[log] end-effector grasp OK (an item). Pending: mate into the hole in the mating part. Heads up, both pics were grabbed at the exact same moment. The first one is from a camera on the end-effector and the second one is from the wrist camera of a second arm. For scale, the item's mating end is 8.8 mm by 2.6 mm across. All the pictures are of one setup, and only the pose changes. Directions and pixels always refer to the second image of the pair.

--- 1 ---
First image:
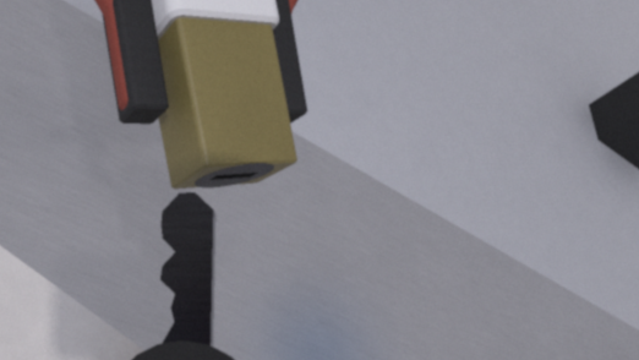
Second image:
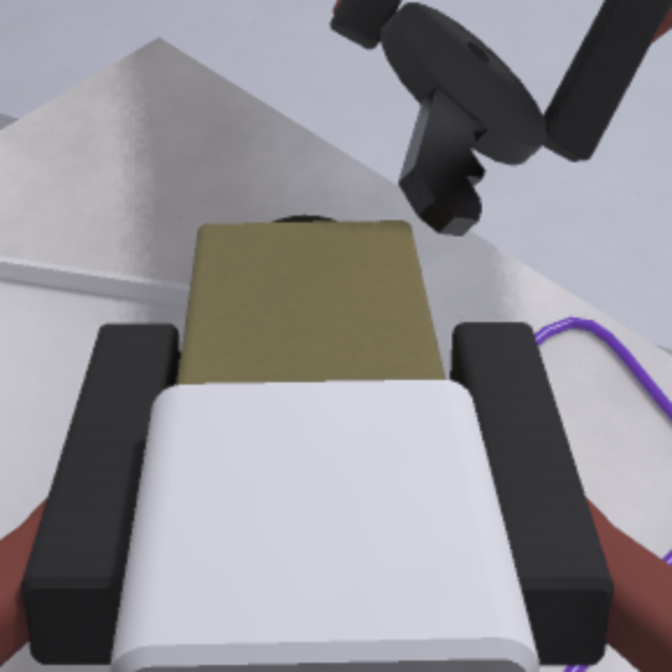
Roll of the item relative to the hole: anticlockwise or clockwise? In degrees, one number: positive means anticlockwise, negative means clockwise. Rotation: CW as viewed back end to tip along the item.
39

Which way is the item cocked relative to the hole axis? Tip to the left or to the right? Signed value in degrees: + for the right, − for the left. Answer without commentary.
-13

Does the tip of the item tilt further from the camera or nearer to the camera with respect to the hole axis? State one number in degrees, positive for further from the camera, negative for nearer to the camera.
-3

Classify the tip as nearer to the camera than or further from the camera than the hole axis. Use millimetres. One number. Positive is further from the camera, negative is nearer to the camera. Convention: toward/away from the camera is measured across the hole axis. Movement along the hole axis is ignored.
-2.8
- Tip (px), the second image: x=436, y=217

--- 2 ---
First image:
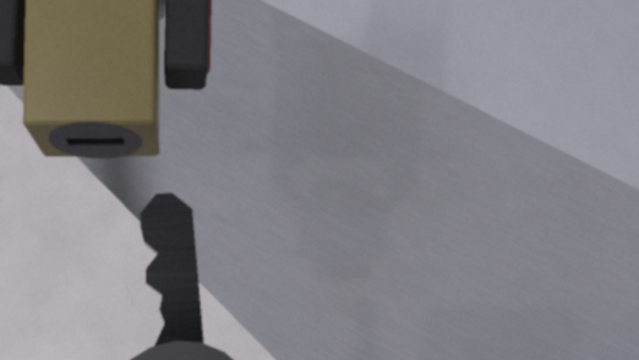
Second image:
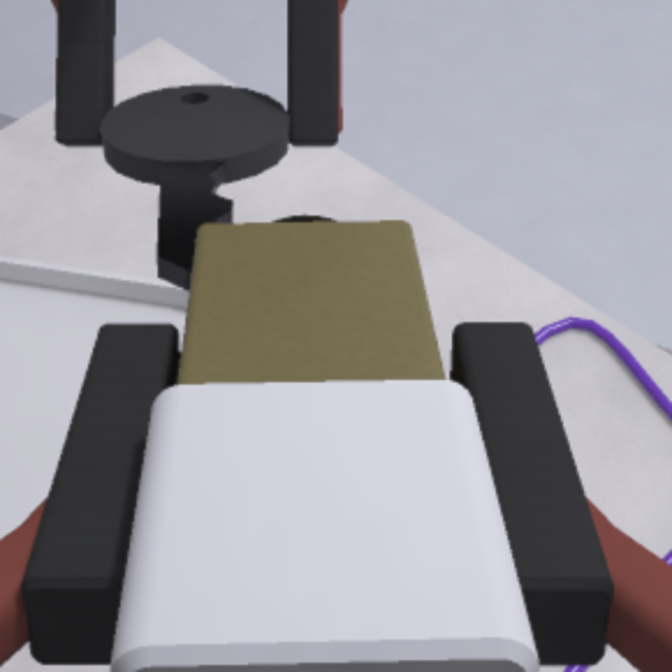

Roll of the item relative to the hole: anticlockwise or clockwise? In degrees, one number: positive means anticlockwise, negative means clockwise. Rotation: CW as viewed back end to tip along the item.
0

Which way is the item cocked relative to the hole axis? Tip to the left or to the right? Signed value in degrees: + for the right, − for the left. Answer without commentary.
4

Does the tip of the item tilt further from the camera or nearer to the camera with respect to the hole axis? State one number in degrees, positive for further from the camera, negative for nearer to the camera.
0

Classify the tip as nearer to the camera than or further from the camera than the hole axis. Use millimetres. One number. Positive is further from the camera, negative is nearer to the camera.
4.9
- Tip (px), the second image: x=199, y=279

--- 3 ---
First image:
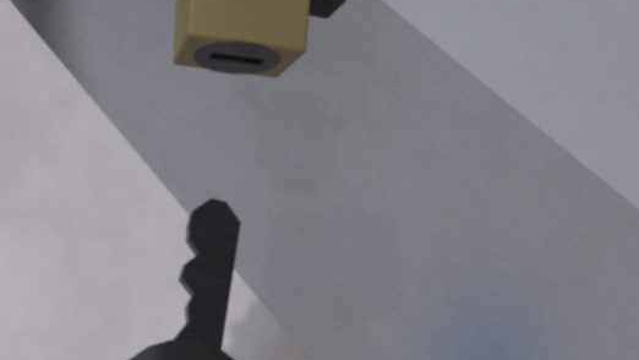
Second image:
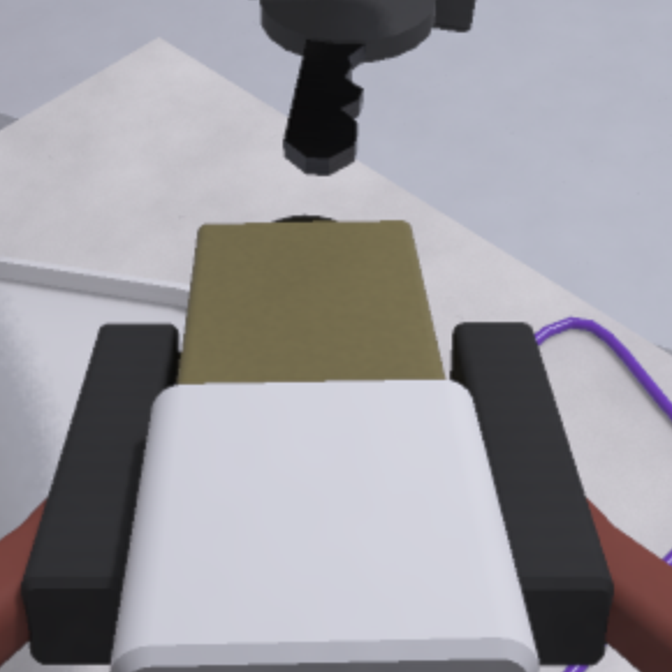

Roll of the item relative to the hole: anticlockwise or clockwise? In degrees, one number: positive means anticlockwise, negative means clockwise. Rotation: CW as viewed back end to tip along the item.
1

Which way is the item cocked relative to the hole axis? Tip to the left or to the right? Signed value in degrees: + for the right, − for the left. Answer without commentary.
-9

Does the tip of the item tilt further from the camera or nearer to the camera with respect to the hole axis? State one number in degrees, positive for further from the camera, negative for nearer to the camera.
13

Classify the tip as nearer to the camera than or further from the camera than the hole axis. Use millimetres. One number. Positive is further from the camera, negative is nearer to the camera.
-0.2
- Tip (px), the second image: x=317, y=166

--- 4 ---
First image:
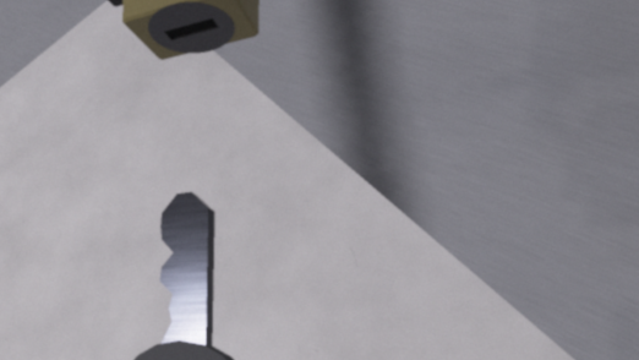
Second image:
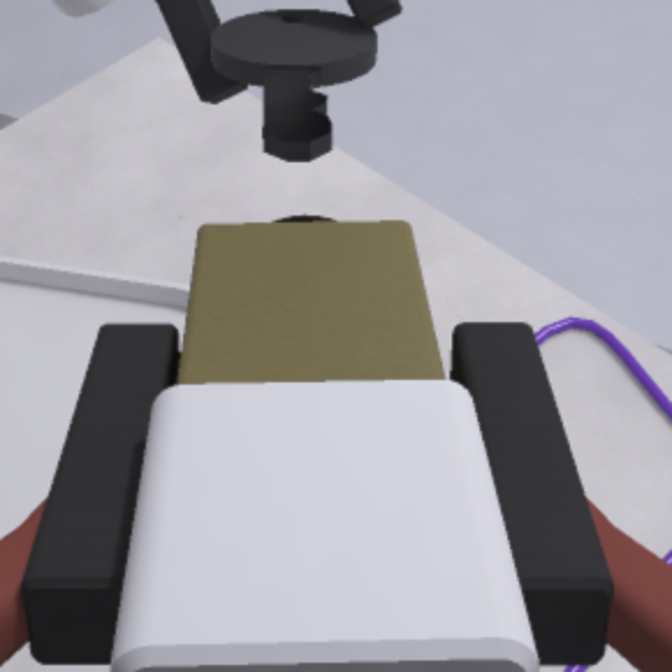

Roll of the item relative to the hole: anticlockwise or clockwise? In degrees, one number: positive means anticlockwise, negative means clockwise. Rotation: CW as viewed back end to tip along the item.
0

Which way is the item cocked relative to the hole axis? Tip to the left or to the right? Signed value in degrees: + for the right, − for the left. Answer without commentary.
0

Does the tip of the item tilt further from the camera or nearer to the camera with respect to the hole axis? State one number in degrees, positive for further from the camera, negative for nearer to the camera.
0

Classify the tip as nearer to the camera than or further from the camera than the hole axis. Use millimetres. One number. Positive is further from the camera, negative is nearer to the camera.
0.2
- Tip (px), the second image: x=299, y=152

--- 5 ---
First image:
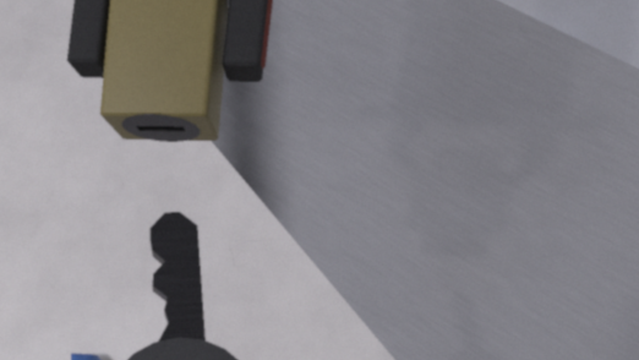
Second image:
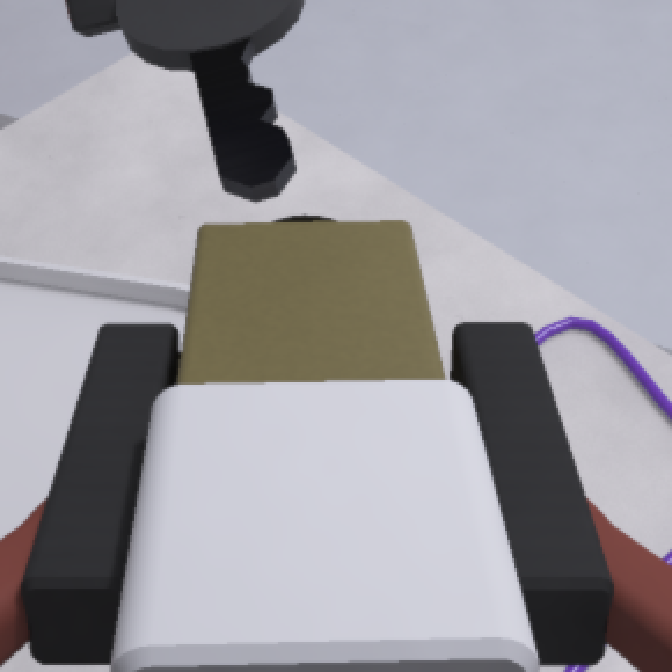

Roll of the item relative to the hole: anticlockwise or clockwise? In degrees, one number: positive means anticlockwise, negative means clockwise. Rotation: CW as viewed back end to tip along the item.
-12

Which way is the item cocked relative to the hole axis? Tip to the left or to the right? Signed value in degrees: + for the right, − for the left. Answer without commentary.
12

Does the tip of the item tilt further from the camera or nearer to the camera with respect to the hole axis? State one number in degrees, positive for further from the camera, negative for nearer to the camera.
18

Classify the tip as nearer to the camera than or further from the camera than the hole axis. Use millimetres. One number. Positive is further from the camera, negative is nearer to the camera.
-1.1
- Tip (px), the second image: x=264, y=191

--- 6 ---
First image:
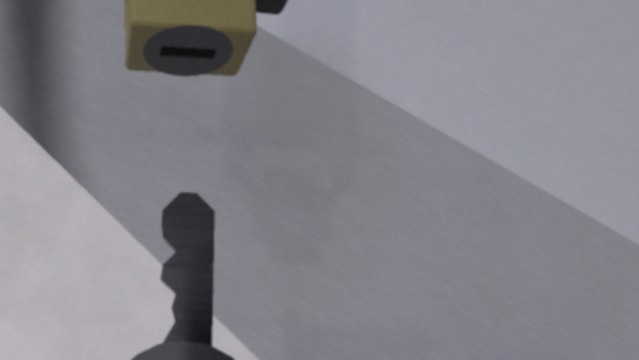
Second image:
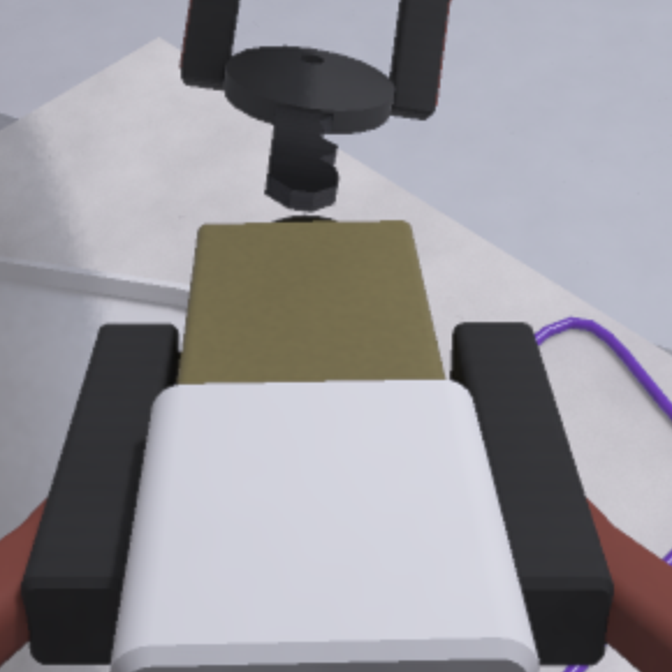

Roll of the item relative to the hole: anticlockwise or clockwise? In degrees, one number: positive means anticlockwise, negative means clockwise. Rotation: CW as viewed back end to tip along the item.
9

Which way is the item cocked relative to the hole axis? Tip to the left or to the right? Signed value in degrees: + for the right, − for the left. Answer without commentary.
-3

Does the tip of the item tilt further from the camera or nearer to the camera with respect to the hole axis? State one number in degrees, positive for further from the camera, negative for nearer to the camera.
-1

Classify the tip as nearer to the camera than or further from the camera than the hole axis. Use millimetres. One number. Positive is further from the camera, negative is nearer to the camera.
3.6
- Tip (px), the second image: x=301, y=201
